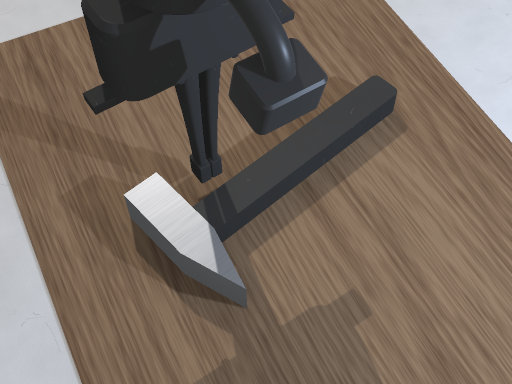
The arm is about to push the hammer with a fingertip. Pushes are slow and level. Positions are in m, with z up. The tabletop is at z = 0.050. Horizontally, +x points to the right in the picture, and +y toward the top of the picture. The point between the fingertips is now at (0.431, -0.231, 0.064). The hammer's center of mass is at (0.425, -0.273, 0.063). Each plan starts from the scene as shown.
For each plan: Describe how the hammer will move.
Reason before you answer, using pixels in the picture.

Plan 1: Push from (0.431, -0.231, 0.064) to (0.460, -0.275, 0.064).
Center of mass: (195, 225)
Path: (207, 171) to (250, 226)
Looking along the push, its line passes 0.029 m left of the center of mass.
Pushing on the left turns it clockwise.
Answer: It slides, and turns clockwise by about 45° (seen from above).

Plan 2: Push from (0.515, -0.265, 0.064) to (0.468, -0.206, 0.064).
Center of mass: (195, 225)
Path: (335, 213) to (263, 142)
Looking along the push, its line passes 0.076 m right of the center of mass.
Pushing on the right turns it counterclockwise.
Answer: It slides, and turns counterclockwise by about 30° (seen from above).

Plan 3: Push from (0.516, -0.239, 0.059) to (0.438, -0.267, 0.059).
Center of mass: (195, 225)
Path: (333, 184) to (216, 219)
Looking along the push, its line passes 0.002 m right of the center of mass.
The fingertip meets that side 67° from head-on, so it slides along it, and the force ends up right of the center of mass.
That turns it counterclockwise.
Answer: It slides, and turns counterclockwise by about 25° (seen from above).

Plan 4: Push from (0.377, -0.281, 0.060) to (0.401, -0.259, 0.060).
Center of mass: (195, 225)
Path: (120, 238) to (160, 210)
Looking along the push, its line passes 0.026 m left of the center of mass.
Pushing on the left turns it clockwise.
Answer: It slides, and turns clockwise by about 20° (seen from above).

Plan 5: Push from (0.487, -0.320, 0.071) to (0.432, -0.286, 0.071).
Center of mass: (195, 225)
Path: (295, 284) to (205, 235)
Looking along the push, its line passes 0.006 m left of the center of mass.
Pushing on the left turns it clockwise.
Answer: It slides, and turns clockwise by about 15° (seen from above).

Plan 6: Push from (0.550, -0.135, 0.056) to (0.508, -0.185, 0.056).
Center of mass: (195, 225)
Path: (370, 73) to (317, 125)
Looking along the push, its line passes 0.007 m left of the center of mass.
The fingertip meets that side 82° from head-on, so it slides along it, and the force ends up near the center of mass.
Answer: It slides along with almost no turn.

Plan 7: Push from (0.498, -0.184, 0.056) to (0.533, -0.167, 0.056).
Center of mass: (195, 225)
Path: (303, 124) to (351, 106)
Looking along the push, its line passes 0.049 m left of the center of mass.
The fingertip meets that side 73° from head-on, so it slides along it, and the force ends up near the center of mass.
Answer: It slides along with almost no turn.
